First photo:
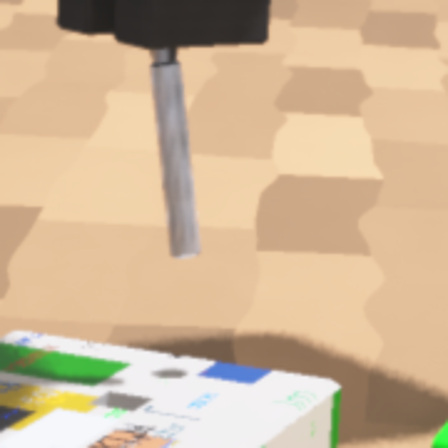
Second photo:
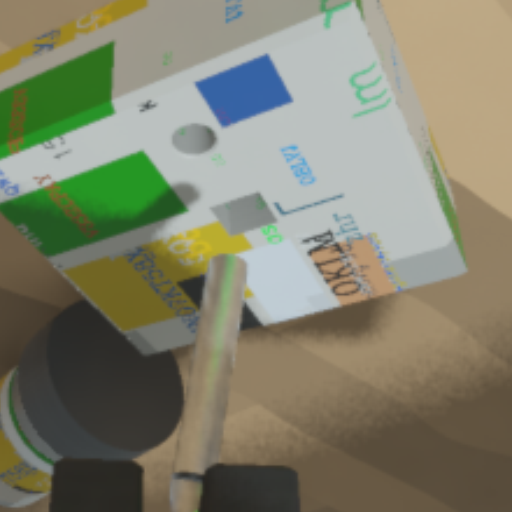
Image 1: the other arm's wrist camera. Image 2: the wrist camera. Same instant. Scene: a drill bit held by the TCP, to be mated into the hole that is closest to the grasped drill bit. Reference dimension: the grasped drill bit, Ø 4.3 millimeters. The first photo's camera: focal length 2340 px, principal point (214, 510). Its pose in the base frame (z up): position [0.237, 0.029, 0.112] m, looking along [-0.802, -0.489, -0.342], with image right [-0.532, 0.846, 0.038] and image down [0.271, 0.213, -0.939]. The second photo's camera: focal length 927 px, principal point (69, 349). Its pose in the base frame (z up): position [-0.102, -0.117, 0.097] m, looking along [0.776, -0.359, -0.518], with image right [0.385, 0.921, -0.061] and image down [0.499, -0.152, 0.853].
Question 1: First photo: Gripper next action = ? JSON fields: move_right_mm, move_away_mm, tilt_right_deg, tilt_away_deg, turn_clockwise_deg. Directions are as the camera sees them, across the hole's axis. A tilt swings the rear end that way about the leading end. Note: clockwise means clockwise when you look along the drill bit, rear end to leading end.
{"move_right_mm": -1.9, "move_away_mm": 3.2, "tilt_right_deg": 8, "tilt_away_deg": -5, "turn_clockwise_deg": 0}
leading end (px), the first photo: (185, 256)
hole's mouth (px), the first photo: (167, 372)
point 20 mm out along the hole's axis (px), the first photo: (172, 230)
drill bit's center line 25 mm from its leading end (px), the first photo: (165, 68)
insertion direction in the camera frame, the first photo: [-0.04, 0.94, 0.34]
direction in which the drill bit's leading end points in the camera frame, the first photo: [0.10, 0.96, 0.26]
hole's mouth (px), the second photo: (193, 141)
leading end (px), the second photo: (228, 262)
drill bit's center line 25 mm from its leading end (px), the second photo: (193, 476)
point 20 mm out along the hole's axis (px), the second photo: (195, 279)
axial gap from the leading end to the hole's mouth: 17.3 mm
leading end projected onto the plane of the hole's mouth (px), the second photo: (224, 144)
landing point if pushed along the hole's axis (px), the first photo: (181, 379)

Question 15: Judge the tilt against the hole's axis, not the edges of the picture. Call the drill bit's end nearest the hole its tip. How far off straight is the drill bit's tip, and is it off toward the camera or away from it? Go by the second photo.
2.5°, toward the camera

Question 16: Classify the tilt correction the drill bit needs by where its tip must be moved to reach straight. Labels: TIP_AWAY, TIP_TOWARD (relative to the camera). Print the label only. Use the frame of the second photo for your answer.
TIP_AWAY
